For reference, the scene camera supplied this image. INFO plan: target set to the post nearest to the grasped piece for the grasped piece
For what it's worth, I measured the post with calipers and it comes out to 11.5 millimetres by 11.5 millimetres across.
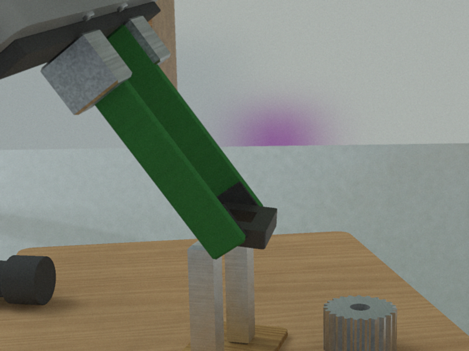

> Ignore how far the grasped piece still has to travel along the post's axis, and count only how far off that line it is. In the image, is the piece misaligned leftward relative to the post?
No

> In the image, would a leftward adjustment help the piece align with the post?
Yes

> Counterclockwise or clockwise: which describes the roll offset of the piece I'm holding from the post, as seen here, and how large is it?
Counterclockwise, 4°.

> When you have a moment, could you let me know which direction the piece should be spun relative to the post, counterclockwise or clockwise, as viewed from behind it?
Clockwise

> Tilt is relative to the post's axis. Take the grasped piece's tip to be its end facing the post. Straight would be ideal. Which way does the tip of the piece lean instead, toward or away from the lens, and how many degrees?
Away from the lens, 10°

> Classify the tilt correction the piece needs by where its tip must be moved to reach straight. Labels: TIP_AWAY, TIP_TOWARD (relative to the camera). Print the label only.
TIP_TOWARD

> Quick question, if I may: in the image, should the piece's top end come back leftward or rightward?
It should come back 3° leftward.

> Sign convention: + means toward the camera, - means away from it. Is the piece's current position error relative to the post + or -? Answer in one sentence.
The error is +.

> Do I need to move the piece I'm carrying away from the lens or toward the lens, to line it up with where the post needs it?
I need to move it away from the lens.
